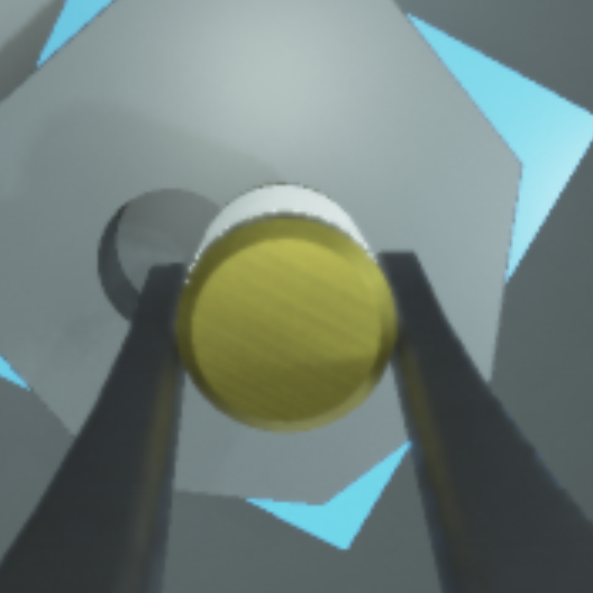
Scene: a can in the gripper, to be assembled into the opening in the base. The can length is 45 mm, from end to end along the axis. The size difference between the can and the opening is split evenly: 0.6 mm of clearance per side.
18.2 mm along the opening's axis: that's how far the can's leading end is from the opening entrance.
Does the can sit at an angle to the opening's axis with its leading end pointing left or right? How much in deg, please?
0.0°

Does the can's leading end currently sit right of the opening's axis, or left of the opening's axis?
right

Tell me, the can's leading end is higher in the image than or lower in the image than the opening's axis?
higher
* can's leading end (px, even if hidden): (281, 261)
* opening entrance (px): (171, 263)
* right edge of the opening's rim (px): (246, 264)
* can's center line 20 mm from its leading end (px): (283, 287)
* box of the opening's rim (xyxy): [97, 188, 246, 335]
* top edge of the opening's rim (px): (170, 188)
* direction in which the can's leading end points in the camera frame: [0.04, -0.20, 0.98]
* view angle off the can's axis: 10.1°
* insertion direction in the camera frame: [0.04, -0.20, 0.98]
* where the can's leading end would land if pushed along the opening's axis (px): (280, 243)
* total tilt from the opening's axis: 0.0°
